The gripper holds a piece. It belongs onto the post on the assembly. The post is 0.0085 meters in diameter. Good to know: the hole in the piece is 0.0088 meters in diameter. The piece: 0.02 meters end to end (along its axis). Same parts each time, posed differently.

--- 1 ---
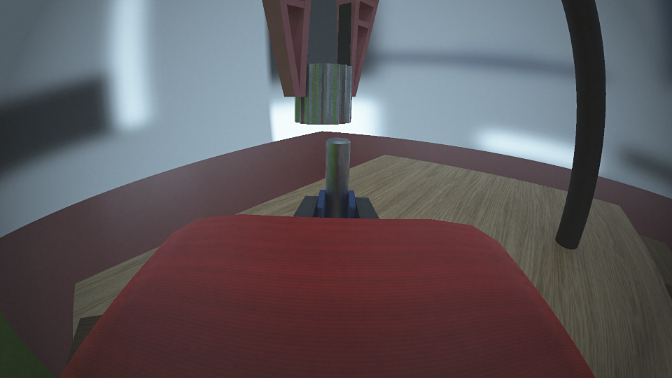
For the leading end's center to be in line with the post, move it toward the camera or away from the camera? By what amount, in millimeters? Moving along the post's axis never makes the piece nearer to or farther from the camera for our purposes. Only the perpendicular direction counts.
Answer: Toward, 4.1 mm

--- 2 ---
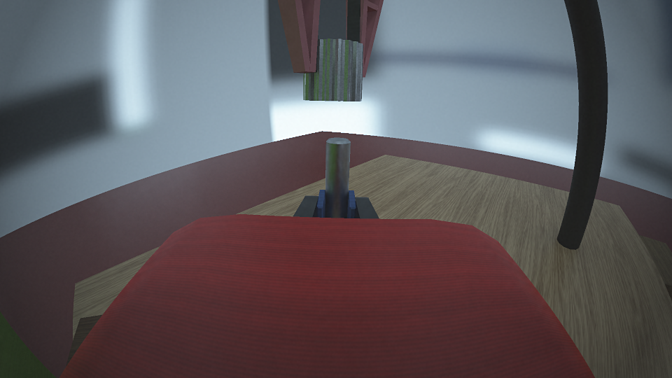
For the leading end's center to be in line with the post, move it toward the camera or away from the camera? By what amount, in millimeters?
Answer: Toward, 2.5 mm

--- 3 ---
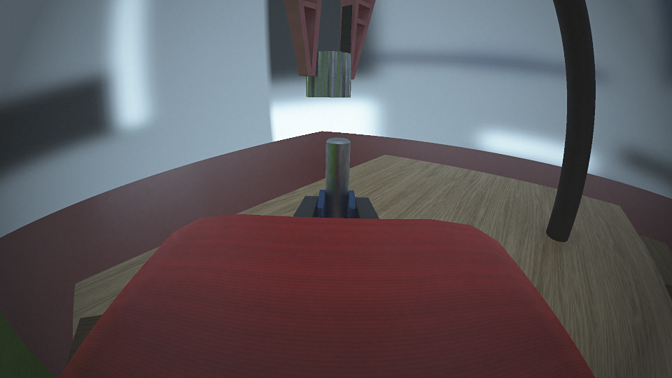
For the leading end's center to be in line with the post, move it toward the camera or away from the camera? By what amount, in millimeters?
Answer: Toward, 29.9 mm

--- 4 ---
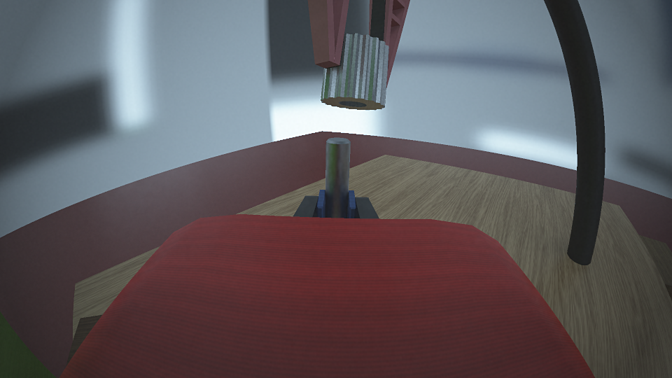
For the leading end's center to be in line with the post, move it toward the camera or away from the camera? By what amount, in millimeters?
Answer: Away, 6.4 mm

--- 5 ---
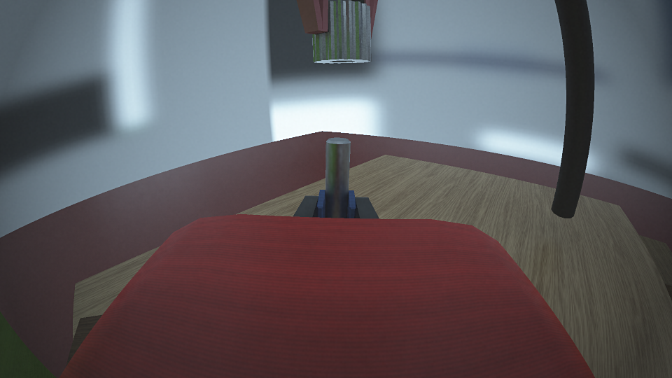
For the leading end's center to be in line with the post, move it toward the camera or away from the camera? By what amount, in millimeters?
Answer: Toward, 4.0 mm

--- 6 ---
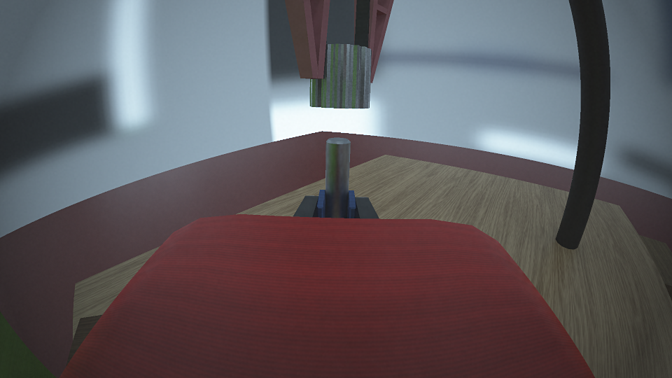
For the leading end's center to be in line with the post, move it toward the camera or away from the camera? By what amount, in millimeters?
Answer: Away, 0.1 mm

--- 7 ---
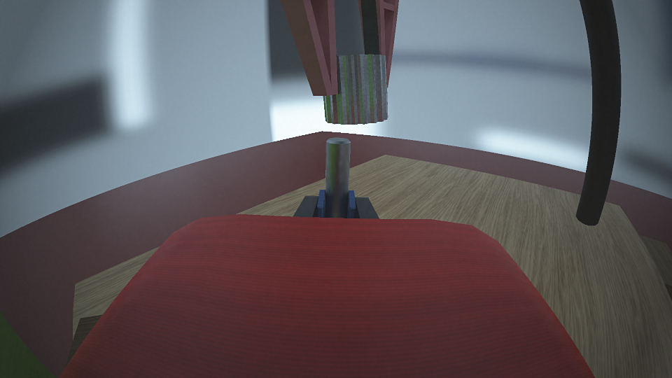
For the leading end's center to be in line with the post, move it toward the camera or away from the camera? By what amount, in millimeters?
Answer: Away, 5.0 mm

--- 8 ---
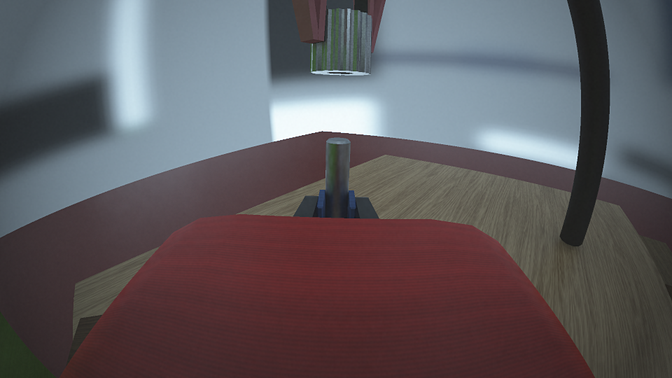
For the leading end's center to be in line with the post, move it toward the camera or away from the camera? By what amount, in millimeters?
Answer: 0.0 mm
